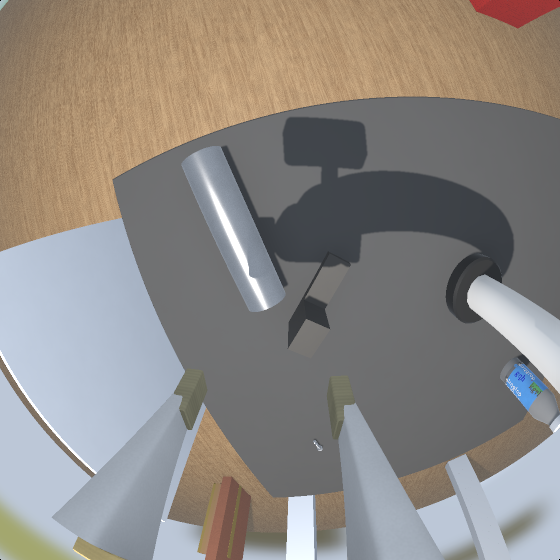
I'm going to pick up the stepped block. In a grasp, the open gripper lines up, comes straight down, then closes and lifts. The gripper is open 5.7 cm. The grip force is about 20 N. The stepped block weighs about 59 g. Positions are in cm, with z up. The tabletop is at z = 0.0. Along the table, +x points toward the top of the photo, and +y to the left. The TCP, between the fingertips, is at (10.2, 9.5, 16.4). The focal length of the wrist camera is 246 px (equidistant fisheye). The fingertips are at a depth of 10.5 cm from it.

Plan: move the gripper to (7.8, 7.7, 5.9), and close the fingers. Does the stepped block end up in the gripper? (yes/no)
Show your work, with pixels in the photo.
Open fingertips: (265, 321) and (330, 322)
Their height above the table: 5.9 cm
Way in: clear.
Between the pads: nothing. They close 0.5 cm short of it.
Answer: no

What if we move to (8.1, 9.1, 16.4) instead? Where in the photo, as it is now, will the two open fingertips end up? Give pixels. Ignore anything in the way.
(219, 410) and (330, 414)

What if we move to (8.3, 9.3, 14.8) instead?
(221, 386) and (323, 390)
